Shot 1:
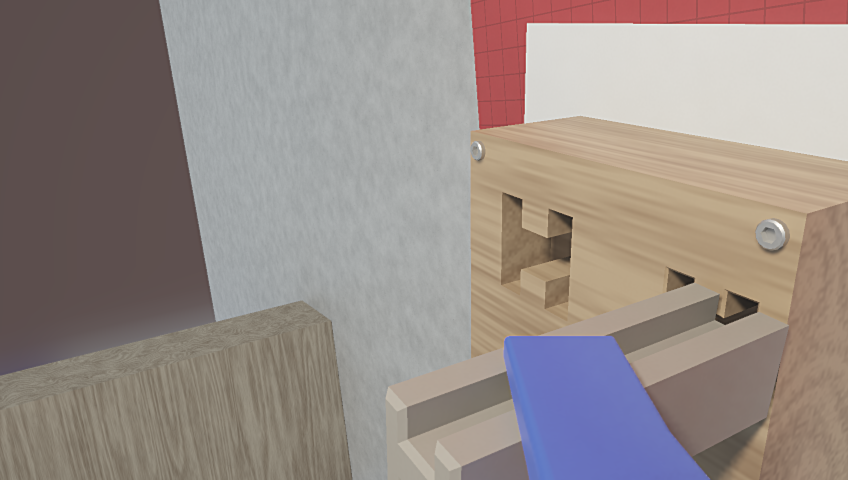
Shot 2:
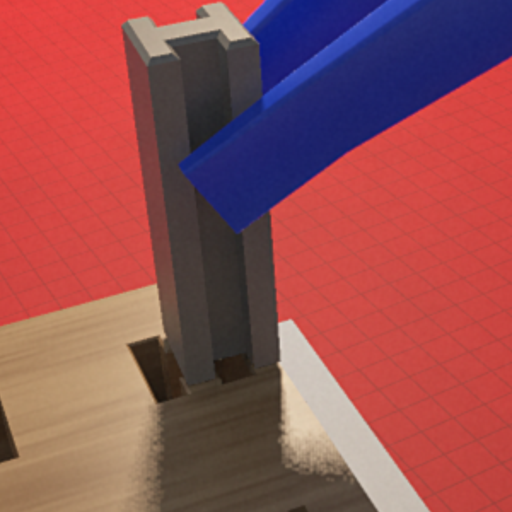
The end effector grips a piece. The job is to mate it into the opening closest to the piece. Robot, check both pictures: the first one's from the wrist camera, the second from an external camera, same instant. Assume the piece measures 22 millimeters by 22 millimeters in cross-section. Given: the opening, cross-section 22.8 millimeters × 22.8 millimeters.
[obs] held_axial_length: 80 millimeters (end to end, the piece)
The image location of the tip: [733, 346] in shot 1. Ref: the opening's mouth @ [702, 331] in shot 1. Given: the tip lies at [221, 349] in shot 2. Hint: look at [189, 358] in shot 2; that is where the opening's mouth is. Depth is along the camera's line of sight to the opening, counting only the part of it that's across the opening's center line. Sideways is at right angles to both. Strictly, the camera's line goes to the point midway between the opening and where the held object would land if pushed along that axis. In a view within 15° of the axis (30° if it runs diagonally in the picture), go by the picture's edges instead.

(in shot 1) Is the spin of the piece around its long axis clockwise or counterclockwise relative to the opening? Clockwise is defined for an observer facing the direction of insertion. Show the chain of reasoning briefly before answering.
Across its tip, its midline runs from [695, 326] to [775, 368]
Matched to the opening, that would run from [694, 328] to [776, 366]
So it's rolled about 3° clockwise
So: clockwise

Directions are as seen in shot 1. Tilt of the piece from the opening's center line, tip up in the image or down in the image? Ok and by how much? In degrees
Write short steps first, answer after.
Tip at [733, 346]
50 mm back along its center line: [557, 421]
If it were straight, that would be at [557, 421]
The difference has a component of 0.0 px down in the image
At about 5.84 px/mm, that's 0.0 / 5.84 = 0.0 mm
Its back end leans asin(0.0 / 50) = 0° that way
So: 0°

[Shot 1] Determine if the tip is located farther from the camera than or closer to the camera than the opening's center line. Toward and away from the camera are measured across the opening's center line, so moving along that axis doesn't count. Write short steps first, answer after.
Shot 1: tip at [733, 346], opening at [702, 331]
Shot 2: tip at [221, 349], opening at [189, 358]
Let g be the gap along the axis, d the offset away from shot 1's camera, and s the offset downward in shot 1
s ≈ 5.3 mm
In shot 1 it looks -4.2 mm out along the axis: 0.67 g + 0.74 d - 0.02 s = -4.2
In shot 2 it looks 1.2 mm out along the axis: 0.79 g - 0.51 d - 0.34 s = 1.2
Solving: g = 0.1 mm, d = -5.7 mm
So: closer
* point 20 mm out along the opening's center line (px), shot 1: [640, 356]
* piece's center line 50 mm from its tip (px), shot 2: [201, 161]
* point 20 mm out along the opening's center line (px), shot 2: [180, 288]
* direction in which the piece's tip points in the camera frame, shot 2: [0.08, 0.82, 0.56]
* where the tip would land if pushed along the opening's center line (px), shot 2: [221, 350]
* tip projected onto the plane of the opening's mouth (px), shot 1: [733, 346]

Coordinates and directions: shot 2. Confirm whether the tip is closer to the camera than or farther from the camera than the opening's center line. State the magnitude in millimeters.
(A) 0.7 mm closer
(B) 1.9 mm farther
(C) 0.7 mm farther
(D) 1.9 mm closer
B

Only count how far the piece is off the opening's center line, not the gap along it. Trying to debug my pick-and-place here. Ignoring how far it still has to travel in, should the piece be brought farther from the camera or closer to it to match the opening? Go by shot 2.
Closer
